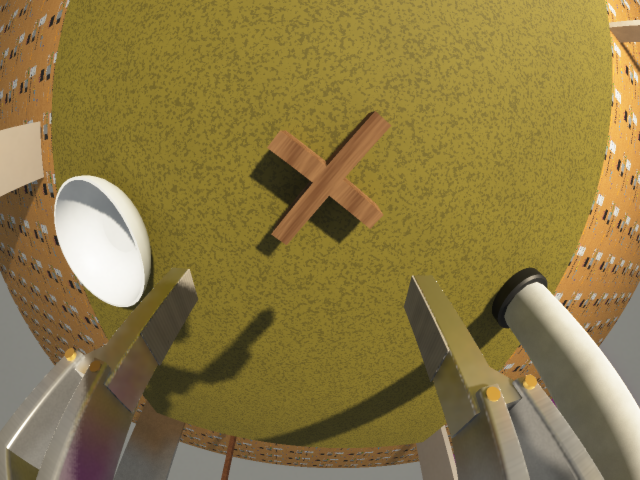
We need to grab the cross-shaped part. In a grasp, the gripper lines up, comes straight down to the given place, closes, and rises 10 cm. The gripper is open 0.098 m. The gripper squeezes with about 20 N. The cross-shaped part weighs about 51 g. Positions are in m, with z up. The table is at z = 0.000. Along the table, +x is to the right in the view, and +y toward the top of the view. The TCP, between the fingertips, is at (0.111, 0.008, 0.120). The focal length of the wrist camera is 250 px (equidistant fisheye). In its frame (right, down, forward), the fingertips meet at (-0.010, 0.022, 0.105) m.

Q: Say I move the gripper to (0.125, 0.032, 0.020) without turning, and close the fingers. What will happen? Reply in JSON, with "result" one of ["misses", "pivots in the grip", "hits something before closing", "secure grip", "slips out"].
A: {"result": "secure grip"}

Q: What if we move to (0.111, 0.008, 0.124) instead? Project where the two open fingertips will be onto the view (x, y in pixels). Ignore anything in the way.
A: (190, 290) and (410, 297)

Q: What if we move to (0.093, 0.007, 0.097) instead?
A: (185, 260) and (363, 267)

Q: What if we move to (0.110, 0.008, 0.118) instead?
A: (194, 282) and (405, 290)

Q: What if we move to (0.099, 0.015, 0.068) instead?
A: (210, 227) and (366, 230)

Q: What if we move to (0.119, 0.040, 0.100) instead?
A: (213, 205) and (422, 210)

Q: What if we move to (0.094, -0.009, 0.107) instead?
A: (186, 295) and (364, 305)

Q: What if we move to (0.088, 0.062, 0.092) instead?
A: (163, 163) and (357, 156)

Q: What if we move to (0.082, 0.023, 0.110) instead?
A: (150, 246) and (343, 253)
